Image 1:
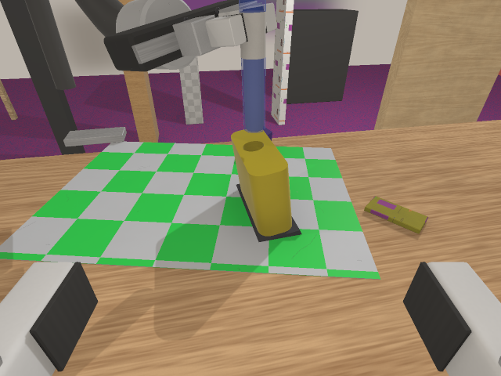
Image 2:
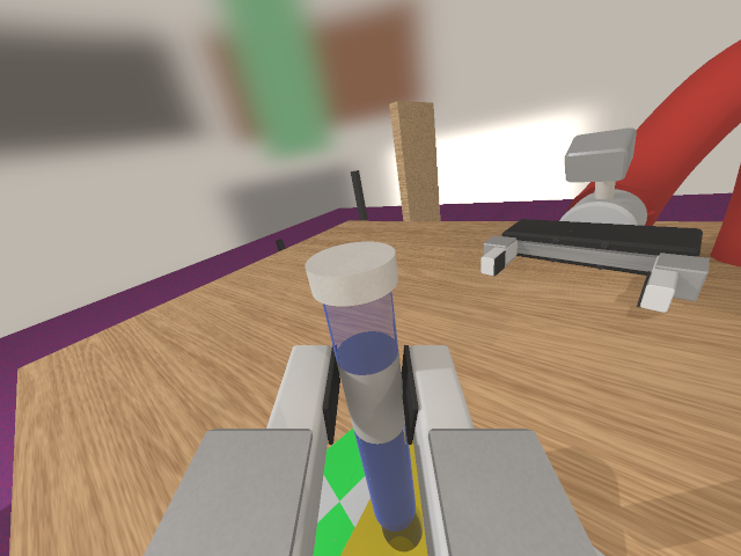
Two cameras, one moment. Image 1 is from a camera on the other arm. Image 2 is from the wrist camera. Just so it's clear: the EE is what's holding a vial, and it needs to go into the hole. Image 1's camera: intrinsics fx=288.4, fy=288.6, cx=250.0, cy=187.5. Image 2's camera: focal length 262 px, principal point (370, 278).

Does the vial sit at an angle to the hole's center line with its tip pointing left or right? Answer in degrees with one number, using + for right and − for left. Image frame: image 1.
-6
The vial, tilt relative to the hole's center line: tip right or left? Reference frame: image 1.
Left
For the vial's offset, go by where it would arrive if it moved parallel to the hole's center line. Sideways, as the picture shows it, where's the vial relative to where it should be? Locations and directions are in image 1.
Too far right
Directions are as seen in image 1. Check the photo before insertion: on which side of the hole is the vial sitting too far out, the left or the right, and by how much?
The right, 3.2 mm
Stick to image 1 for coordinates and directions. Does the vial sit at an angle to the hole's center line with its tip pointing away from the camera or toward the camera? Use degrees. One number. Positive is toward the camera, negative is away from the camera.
0
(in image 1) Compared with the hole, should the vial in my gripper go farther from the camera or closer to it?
It should go closer to the camera.
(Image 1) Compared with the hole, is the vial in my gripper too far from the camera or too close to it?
It's too far from the camera.
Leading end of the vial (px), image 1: (254, 129)
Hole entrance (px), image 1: (253, 146)
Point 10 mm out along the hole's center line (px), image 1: (251, 135)
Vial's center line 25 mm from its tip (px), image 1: (254, 100)
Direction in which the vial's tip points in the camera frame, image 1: [0.02, 0.81, 0.58]
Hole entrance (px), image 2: (402, 522)
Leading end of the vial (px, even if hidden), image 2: (394, 505)
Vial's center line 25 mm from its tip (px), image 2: (388, 472)
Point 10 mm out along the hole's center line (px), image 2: (402, 513)
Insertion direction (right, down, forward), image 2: [0.05, 0.86, 0.50]
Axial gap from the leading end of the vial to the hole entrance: 15.3 mm
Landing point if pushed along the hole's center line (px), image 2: (394, 519)
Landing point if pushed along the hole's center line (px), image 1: (256, 144)
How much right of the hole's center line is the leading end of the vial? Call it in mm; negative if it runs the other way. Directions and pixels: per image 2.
-3.4
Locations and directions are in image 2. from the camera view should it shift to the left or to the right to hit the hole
to the right
